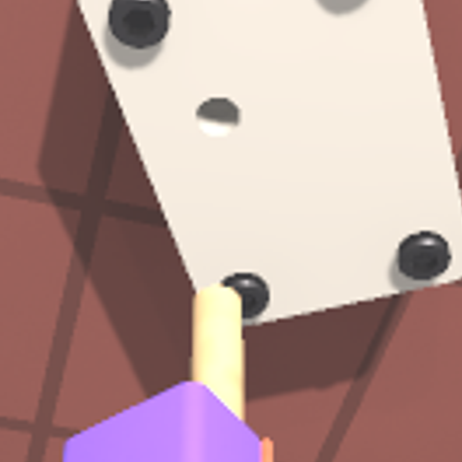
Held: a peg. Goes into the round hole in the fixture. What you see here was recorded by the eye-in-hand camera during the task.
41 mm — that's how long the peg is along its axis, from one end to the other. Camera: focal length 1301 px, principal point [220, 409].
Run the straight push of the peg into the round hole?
Yes. It's lined up and straight, so push it straight in.

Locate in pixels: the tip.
[217, 302]

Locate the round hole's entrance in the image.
[218, 116]

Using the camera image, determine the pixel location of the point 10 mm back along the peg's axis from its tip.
[217, 379]

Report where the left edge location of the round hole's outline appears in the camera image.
[195, 116]

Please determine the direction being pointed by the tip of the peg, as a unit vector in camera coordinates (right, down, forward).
[0.00, -0.72, 0.69]

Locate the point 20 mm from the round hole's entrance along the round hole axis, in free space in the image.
[217, 234]

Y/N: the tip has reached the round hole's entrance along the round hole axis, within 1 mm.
No

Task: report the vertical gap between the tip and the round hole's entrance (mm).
29.8 mm

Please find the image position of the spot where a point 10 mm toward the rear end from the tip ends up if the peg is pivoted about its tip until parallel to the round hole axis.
[217, 379]
